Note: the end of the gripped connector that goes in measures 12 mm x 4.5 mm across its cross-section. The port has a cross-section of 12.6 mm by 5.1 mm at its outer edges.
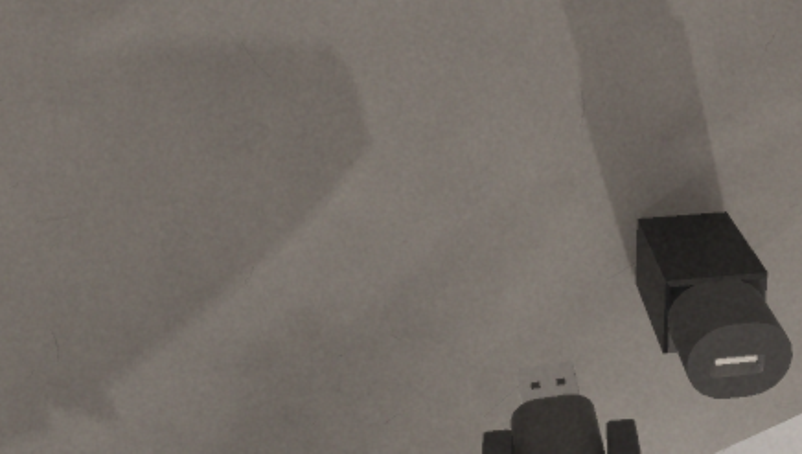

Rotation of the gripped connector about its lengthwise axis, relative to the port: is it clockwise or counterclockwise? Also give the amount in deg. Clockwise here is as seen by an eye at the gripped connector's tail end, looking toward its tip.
counterclockwise, 3°
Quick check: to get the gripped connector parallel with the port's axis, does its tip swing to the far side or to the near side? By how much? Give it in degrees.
0°
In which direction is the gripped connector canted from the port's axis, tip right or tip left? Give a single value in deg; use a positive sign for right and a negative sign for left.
0
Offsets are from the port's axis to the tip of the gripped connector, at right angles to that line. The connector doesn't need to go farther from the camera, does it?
Yes, it does.
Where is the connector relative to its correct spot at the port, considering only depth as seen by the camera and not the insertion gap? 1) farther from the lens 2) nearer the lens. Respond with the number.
2
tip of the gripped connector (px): [545, 372]
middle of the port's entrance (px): [737, 366]
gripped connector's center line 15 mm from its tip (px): [554, 428]
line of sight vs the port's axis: 45°
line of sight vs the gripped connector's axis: 42°
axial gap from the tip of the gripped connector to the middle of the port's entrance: 2 mm
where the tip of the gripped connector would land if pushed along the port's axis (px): [544, 367]
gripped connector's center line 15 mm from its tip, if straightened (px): [554, 428]
